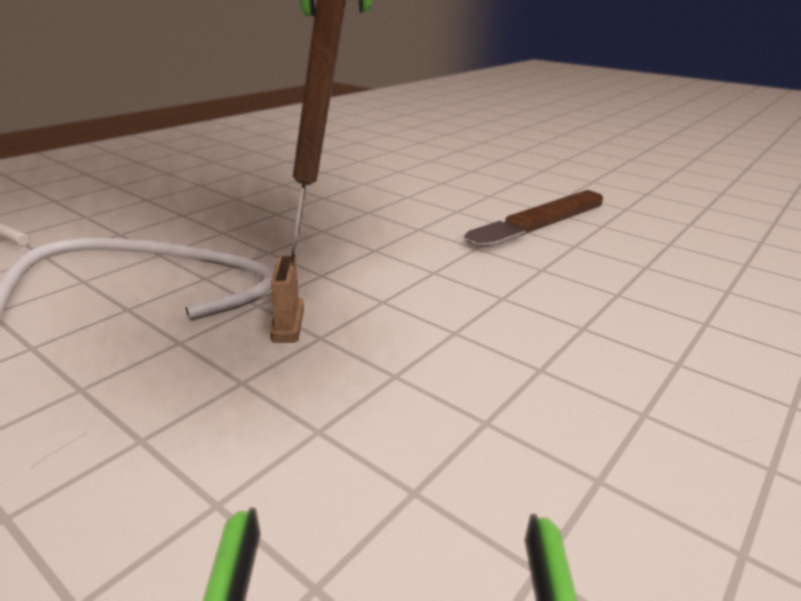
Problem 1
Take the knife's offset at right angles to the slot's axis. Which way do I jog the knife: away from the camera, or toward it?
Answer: toward
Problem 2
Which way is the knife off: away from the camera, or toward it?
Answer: away
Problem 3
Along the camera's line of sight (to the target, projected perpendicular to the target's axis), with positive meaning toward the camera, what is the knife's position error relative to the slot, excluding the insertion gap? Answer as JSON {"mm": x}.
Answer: {"mm": -8}
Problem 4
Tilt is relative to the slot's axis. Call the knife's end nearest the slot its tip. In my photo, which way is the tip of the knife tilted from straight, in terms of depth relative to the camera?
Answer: Away from the camera
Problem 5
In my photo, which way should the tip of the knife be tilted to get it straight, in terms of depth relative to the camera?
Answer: Toward the camera
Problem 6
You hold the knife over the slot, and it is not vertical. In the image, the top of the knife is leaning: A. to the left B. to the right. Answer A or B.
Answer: B
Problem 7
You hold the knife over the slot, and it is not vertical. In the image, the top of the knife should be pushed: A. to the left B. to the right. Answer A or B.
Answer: A
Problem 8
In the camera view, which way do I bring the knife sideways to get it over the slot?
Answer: To the left
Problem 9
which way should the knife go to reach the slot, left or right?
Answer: left
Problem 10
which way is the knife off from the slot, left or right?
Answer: right
